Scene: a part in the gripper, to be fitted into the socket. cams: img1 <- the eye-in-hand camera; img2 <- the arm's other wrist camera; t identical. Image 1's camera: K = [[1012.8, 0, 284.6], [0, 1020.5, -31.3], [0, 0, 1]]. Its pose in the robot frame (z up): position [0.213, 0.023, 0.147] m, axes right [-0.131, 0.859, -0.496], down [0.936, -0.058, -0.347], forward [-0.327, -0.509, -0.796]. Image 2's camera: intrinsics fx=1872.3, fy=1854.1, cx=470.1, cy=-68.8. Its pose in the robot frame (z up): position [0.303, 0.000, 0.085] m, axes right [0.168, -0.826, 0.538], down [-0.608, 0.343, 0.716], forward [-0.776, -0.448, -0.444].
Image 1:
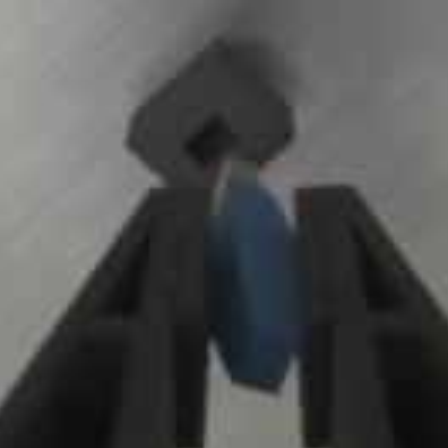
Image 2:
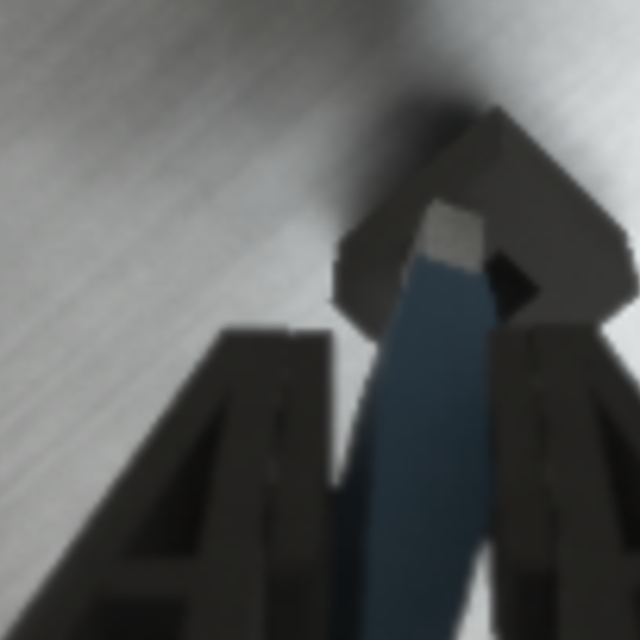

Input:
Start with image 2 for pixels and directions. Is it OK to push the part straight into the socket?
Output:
Not yet. Swing the part's rear end 5° right and 5° closer to the camera, pivoting on its tip. Roll it 27° clockwise, as seen from its rear end. Move the part 3 mm right and 5 mm farther from the camera. Then guide it straight in.
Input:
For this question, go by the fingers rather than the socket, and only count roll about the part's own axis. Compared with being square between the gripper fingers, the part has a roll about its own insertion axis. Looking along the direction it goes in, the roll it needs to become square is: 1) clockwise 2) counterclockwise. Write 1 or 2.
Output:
2
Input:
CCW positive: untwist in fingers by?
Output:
+20°
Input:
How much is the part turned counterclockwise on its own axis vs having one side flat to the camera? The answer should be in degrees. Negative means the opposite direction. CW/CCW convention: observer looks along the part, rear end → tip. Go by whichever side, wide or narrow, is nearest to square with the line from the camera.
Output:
-14
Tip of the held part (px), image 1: (234, 179)
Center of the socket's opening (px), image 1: (210, 142)
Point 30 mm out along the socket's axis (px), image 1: (197, 294)
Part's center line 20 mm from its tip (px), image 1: (247, 258)
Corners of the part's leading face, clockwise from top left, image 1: (227, 154), (255, 163), (240, 203), (212, 195)
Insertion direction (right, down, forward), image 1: [-0.03, -0.29, 0.96]
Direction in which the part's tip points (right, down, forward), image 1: [-0.12, -0.19, 0.97]
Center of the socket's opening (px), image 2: (487, 299)
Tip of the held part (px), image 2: (444, 240)
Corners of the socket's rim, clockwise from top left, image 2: (431, 306), (499, 249), (543, 291), (475, 348)
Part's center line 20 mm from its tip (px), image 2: (419, 435)
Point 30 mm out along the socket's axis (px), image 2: (512, 586)
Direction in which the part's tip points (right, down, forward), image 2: [0.05, -0.38, 0.93]
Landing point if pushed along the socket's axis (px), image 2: (444, 236)
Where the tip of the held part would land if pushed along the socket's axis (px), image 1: (234, 177)
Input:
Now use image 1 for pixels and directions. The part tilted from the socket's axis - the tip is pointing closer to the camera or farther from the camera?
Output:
Farther
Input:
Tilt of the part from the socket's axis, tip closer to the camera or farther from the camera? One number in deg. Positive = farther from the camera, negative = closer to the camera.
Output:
6
